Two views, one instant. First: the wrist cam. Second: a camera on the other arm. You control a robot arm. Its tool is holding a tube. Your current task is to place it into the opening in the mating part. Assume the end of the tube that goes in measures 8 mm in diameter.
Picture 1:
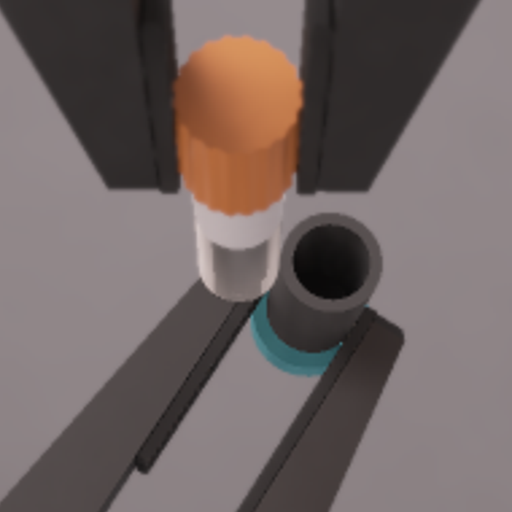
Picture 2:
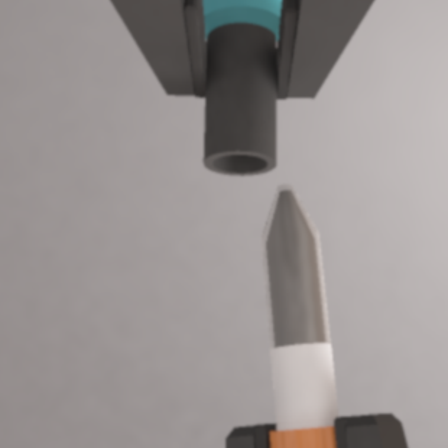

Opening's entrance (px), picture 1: (331, 261)
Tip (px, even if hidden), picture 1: (239, 287)
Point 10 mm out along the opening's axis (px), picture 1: (342, 236)
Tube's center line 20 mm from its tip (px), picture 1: (238, 217)
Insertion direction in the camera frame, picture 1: [-0.07, 0.21, 0.97]
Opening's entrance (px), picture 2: (240, 164)
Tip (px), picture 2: (285, 186)
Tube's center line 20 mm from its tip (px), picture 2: (298, 329)
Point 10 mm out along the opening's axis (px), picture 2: (239, 227)
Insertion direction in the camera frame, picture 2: [0.01, -0.95, 0.31]
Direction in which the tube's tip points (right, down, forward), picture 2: [-0.08, -0.96, 0.27]
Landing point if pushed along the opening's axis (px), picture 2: (284, 142)
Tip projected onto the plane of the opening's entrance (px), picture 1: (235, 302)

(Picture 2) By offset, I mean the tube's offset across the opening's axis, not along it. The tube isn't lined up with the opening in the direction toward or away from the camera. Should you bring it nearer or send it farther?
Farther

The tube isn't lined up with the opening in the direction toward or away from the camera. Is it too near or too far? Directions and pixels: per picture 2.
Too near

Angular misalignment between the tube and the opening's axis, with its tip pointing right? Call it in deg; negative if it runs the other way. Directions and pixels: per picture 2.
-5

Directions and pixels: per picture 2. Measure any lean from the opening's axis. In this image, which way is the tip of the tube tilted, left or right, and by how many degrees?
Left, 5 degrees

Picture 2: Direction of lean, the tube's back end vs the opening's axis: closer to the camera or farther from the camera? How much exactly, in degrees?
2° farther

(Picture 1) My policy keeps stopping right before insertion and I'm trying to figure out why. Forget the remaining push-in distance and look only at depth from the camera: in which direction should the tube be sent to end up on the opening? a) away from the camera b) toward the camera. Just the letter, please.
a

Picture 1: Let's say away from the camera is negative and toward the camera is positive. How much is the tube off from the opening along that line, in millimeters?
+7.7 mm
